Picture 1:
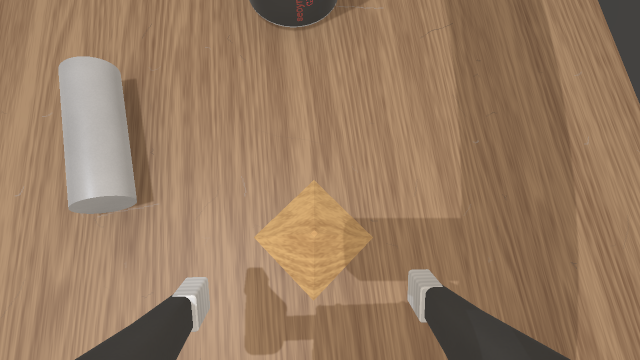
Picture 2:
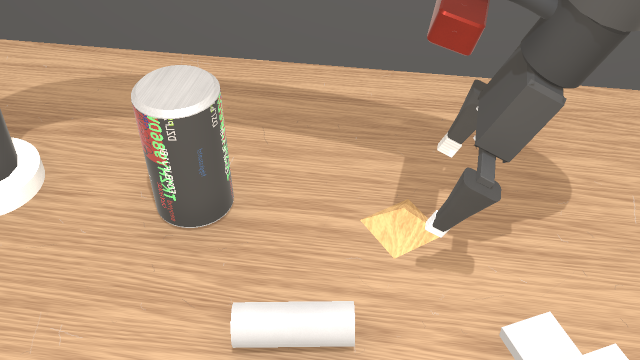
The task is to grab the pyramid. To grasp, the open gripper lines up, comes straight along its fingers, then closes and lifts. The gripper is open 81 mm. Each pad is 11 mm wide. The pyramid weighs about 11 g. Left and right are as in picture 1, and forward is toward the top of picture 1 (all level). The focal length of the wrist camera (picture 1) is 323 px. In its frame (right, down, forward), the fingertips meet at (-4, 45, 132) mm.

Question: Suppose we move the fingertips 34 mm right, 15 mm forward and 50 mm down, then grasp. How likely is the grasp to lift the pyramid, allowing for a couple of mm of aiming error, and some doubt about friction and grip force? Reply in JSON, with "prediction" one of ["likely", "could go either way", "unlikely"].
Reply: {"prediction": "unlikely"}

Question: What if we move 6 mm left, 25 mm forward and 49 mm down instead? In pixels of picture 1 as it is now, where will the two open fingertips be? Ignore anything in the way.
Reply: (227, 241) and (368, 236)

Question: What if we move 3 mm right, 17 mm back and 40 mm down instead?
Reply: (235, 322) and (392, 315)
